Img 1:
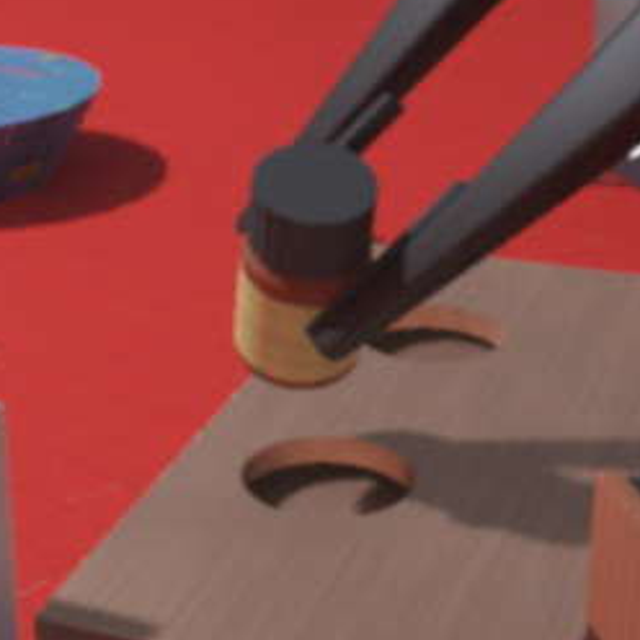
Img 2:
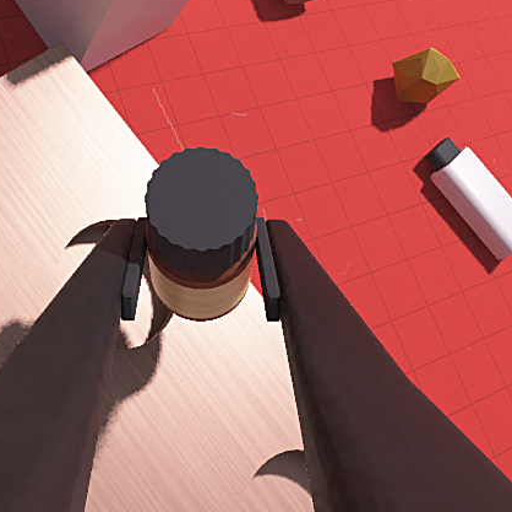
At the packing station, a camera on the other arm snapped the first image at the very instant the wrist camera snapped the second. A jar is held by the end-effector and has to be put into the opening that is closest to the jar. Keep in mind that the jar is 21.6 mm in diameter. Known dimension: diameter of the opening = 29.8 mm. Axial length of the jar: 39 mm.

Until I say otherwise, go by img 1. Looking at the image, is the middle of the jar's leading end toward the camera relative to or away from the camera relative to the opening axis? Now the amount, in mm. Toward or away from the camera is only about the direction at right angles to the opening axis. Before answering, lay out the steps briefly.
Img 1: leading end at (296, 352), opening at (327, 475)
Img 2: leading end at (200, 275), opening at (119, 281)
Let g be the gap along the axis, d the offset away from img 1's camera, and s the offset to the right in img 1
s ≈ -5.5 mm
In img 1 it looks 21.1 mm out along the axis: 0.88 g + 0.47 d = 21.1
In img 2 it looks 10.2 mm across the axis (down is positive): 0.95 d + 0.31 s = 10.2
Solving: g = 17.3 mm, d = 12.5 mm
Answer: Away, 12.5 mm
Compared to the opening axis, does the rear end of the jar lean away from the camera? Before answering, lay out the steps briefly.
If it were straight, the jar would be seen about 66° from end-on
It's seen about 45° from end-on
Its rear end leans 66 - 45 = 21° toward the camera, so its leading end points away from the camera
Answer: No
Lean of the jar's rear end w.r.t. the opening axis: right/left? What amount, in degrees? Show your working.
Leading end at (296, 352)
30 mm back along its center line: (310, 222)
If it were straight, that would be at (296, 189)
The difference has a component of 14.2 px right
At about 6.09 px/mm, that's 14.2 / 6.09 = 2.3 mm
Its rear end leans asin(2.3 / 30) = 4° that way, so its leading end points left
Answer: Right, 4 deg
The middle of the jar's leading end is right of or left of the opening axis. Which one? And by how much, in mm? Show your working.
Leading end at (296, 352), opening at (327, 475)
Gap along the axis ≈ 17.2 mm
Pushed straight in, it lands at (295, 441)
Its miss has a component of 31.7 px left
Scale that way ≈ 5.76 px/mm
Offset = 31.7 / 5.76 = 5.5 mm
Answer: Left, 5.5 mm
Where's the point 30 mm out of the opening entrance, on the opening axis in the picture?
(329, 313)
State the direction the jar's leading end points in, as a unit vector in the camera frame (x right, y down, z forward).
[0.00, 0.73, 0.69]
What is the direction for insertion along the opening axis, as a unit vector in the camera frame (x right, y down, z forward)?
[0.04, 0.93, 0.37]
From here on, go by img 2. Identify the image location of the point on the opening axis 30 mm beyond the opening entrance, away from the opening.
(160, 247)
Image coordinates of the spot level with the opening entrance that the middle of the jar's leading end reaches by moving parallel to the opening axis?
(174, 292)
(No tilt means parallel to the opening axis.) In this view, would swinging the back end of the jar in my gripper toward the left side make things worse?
Yes
